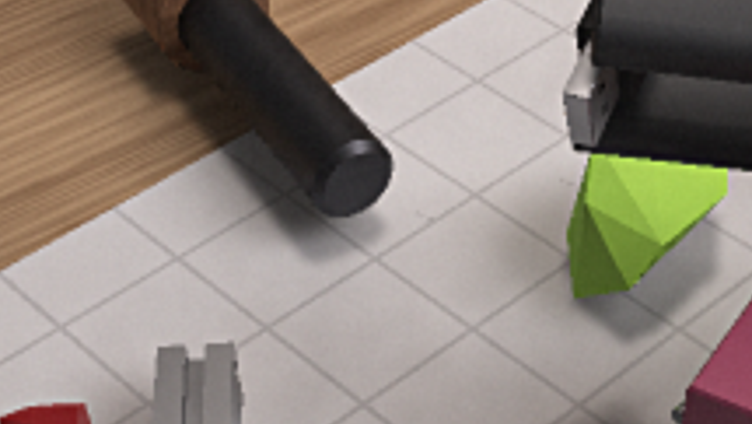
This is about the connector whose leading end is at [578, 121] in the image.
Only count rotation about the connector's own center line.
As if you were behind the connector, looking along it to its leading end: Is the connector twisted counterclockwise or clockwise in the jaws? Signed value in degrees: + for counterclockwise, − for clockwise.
-15
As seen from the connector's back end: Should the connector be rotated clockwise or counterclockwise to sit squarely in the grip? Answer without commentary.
Counterclockwise
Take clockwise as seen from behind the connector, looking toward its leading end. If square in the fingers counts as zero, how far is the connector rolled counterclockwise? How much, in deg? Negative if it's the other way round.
-15
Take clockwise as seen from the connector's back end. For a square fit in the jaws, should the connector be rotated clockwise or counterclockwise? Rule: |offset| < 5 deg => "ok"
Counterclockwise
